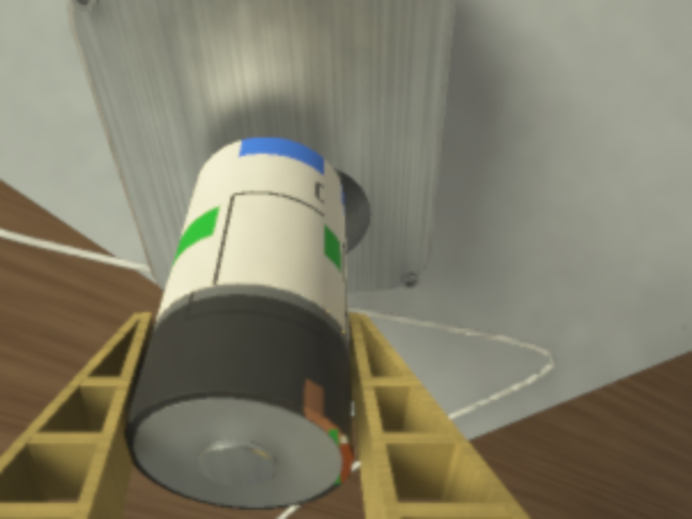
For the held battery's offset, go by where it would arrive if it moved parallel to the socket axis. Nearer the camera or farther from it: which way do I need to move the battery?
Farther from it.
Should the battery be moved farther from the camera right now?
Yes
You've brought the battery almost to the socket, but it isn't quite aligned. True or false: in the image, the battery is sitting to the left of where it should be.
True
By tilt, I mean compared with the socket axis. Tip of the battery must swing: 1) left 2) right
1
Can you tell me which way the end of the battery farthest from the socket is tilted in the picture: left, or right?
Left
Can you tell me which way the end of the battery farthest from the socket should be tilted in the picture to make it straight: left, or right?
Right
